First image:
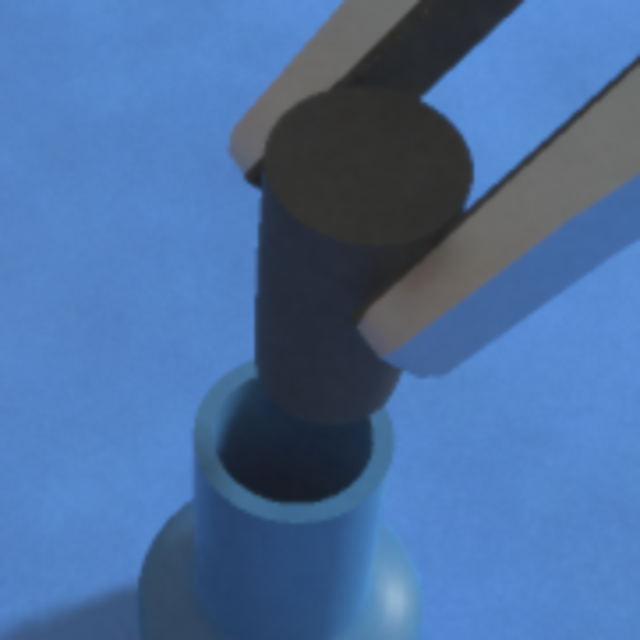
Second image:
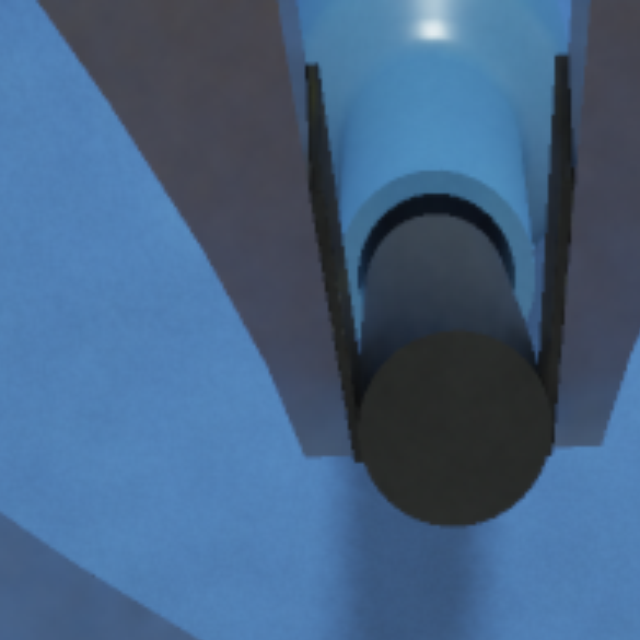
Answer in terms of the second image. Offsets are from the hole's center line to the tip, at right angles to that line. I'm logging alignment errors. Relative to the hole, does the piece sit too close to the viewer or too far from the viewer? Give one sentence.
It sits too close to the viewer.

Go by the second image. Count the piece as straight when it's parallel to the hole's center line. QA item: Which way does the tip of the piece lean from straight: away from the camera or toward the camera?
The tip leans 2° away from the camera.

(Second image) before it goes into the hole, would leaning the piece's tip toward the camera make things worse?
no

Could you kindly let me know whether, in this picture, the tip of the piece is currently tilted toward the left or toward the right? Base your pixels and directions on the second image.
The tip is tilted toward the left.

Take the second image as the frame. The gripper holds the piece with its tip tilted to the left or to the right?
The tip is tilted to the left.

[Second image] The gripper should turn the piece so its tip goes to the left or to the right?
So the tip goes to the right.
